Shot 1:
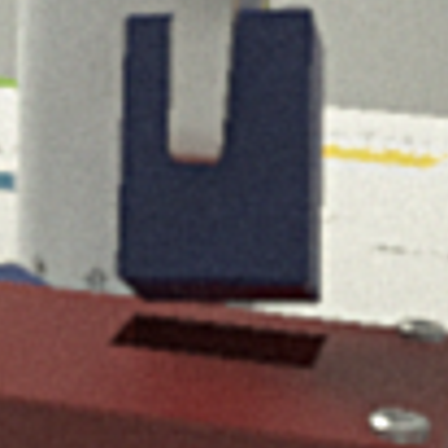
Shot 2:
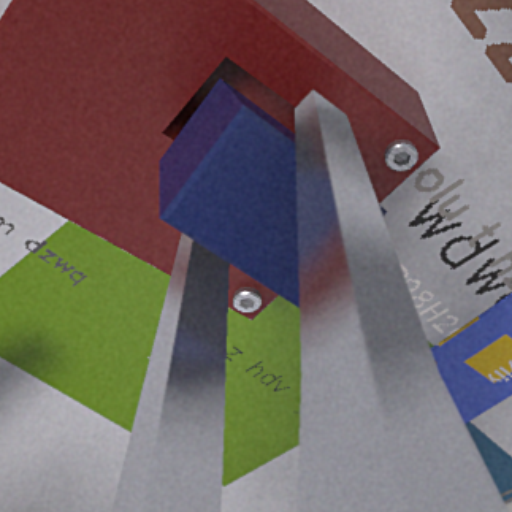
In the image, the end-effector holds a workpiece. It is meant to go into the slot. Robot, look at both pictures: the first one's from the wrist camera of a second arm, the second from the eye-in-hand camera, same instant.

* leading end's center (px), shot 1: [220, 294]
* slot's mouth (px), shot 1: [219, 339]
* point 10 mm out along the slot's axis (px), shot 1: [224, 263]
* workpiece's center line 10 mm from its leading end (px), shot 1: [222, 217]
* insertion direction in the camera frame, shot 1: [-0.03, 0.99, 0.16]
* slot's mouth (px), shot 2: [251, 135]
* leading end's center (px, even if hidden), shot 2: [245, 158]
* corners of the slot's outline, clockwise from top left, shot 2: [225, 56], [338, 138], [272, 204], [161, 132]
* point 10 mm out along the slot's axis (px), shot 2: [249, 165]
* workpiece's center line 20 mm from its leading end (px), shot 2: [261, 186]
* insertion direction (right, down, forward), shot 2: [-0.06, -0.57, 0.82]
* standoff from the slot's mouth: 6 mm
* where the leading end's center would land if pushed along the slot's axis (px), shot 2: [246, 140]
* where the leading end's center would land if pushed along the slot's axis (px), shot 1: [217, 341]

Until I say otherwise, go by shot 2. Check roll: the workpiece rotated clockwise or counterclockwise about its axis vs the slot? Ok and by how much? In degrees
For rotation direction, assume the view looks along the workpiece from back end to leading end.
0 degrees

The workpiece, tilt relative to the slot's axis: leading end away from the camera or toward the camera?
away

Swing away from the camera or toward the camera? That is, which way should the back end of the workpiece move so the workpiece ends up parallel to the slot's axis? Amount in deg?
20 degrees away

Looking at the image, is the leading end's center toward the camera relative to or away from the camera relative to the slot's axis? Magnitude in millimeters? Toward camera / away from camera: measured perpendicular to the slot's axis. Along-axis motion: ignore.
1 mm away

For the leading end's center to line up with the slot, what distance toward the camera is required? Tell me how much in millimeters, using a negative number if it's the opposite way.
1

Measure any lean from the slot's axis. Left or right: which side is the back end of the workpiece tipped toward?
Right

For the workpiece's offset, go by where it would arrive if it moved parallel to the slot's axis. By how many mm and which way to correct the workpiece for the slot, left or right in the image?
1 mm right

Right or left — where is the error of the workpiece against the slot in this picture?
Left
